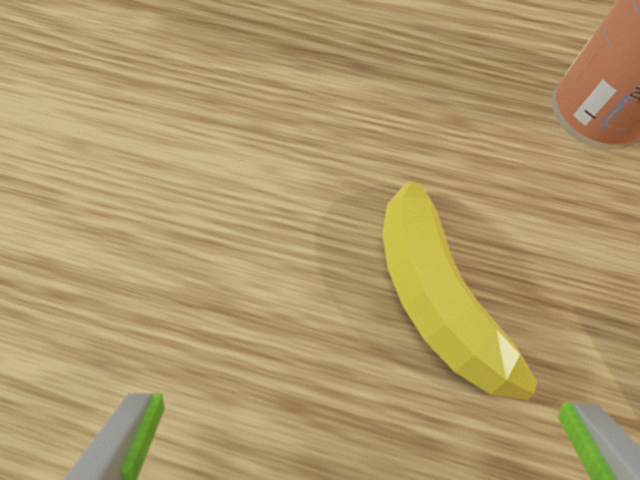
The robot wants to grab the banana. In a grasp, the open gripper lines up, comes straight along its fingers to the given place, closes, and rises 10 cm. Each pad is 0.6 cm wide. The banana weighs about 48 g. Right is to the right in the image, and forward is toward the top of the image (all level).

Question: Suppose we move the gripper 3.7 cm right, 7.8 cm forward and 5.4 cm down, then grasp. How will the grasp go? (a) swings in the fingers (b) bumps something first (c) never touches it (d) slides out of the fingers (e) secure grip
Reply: c
